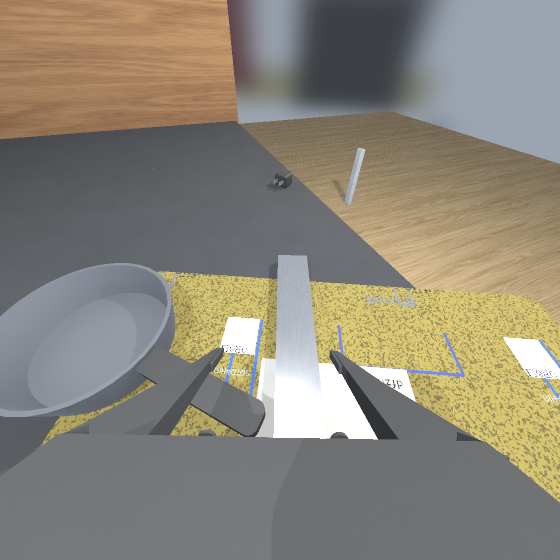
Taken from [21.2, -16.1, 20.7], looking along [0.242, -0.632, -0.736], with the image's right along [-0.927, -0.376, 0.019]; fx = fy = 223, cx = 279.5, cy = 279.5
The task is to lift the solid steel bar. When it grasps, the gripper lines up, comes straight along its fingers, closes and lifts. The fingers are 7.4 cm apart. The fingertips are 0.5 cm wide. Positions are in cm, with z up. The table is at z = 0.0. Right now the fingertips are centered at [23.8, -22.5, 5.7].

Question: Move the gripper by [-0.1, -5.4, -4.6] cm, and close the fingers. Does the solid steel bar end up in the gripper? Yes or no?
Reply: Yes

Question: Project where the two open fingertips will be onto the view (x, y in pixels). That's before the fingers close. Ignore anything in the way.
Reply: [260, 324] and [334, 326]

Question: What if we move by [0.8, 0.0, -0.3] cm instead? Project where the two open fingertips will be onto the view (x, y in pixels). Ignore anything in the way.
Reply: [215, 348] and [318, 351]

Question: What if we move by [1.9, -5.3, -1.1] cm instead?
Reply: [238, 297] and [320, 299]
